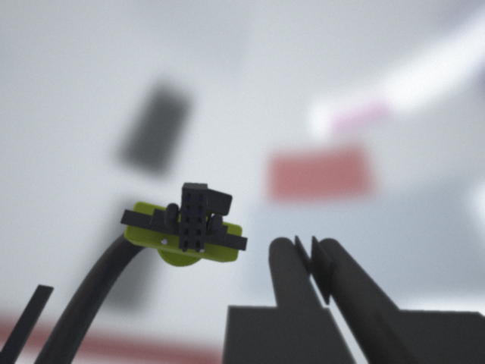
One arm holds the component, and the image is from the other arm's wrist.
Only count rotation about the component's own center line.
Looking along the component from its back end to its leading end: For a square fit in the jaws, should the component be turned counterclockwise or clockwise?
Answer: counterclockwise
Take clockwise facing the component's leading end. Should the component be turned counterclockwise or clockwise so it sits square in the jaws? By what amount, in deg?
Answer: 12 degrees clockwise
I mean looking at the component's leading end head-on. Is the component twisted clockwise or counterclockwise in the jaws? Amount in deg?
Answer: 12 degrees counterclockwise
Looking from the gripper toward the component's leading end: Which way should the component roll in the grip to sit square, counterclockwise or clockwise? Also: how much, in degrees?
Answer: 12 degrees counterclockwise
